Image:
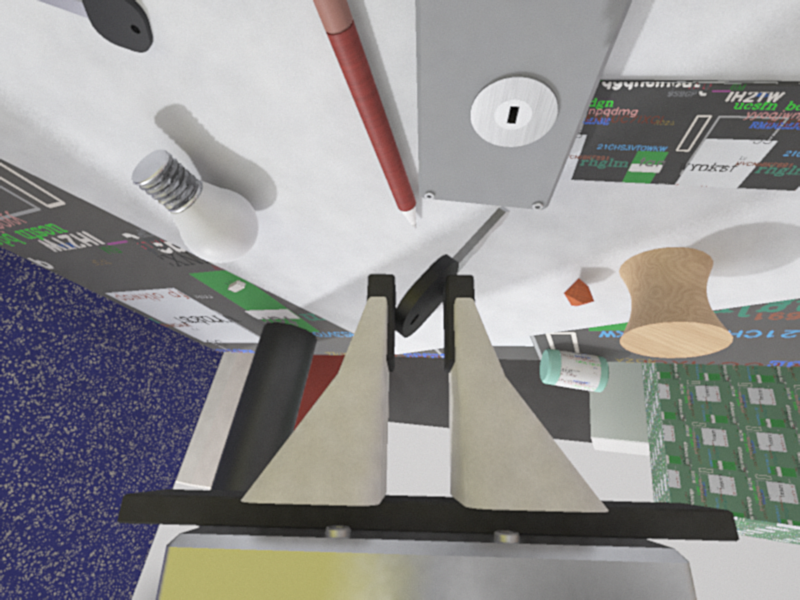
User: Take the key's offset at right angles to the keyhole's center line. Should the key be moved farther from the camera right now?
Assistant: No

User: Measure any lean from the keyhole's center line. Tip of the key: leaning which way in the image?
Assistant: Right
